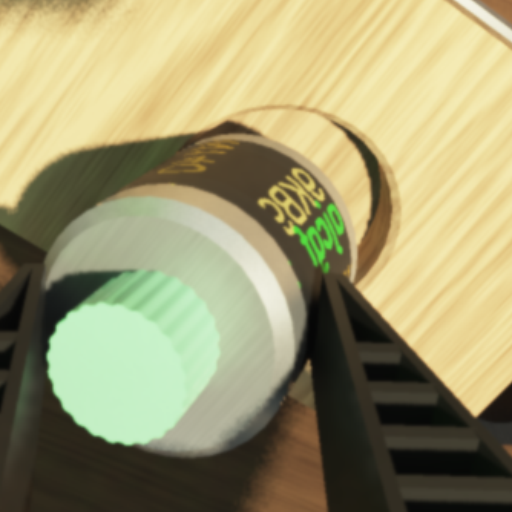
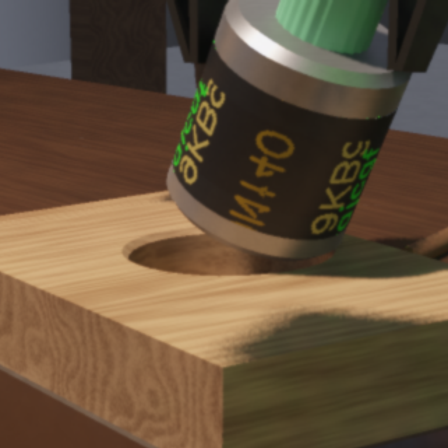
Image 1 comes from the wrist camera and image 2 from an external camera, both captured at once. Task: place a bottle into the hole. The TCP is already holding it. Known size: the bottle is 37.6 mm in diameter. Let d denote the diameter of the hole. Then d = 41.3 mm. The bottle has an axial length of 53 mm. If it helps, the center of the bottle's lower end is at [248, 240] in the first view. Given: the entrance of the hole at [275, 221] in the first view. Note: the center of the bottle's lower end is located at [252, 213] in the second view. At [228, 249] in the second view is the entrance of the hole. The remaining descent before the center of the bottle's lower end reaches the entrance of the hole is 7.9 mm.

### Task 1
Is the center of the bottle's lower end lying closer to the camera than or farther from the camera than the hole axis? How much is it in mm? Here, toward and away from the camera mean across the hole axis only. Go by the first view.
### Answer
Closer, 1.7 mm

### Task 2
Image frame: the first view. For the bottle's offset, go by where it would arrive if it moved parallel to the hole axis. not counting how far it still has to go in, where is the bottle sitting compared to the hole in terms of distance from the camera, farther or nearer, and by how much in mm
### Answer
nearer, 1.7 mm
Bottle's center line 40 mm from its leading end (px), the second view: [320, 35]

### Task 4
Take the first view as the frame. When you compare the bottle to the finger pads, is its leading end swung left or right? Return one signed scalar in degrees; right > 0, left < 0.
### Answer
22.9
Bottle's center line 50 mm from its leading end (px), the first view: [125, 363]
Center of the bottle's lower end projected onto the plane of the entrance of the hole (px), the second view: [251, 251]
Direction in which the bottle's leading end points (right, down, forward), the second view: [-0.26, 0.77, 0.58]

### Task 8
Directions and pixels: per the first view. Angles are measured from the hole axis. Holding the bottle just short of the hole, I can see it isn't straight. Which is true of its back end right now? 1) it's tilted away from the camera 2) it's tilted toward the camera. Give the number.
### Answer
2

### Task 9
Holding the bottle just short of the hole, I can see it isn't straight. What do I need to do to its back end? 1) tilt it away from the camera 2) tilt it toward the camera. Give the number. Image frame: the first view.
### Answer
1
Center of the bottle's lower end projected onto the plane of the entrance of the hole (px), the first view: [245, 218]
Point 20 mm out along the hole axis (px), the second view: [228, 152]

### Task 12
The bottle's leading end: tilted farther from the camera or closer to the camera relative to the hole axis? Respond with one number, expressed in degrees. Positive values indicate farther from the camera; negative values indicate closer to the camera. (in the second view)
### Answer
15.9

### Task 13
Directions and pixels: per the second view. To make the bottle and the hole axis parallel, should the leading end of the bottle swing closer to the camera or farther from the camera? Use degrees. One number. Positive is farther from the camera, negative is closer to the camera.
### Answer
-15.9

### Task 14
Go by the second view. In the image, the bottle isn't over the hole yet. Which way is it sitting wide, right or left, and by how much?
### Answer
Right, 4.8 mm

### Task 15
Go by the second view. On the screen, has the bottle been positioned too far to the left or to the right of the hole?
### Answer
It has been positioned too far to the right.
